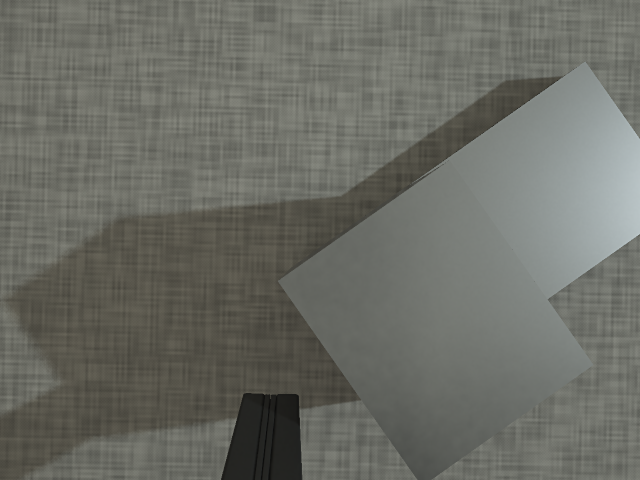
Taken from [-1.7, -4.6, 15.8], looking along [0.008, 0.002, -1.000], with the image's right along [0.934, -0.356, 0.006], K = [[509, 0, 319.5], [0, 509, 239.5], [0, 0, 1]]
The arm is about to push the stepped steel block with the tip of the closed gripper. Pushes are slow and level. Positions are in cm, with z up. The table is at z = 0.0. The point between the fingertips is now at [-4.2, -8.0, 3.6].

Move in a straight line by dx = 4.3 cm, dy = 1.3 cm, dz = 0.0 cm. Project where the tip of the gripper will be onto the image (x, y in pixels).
[418, 296]

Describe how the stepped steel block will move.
It slides along with almost no turn.
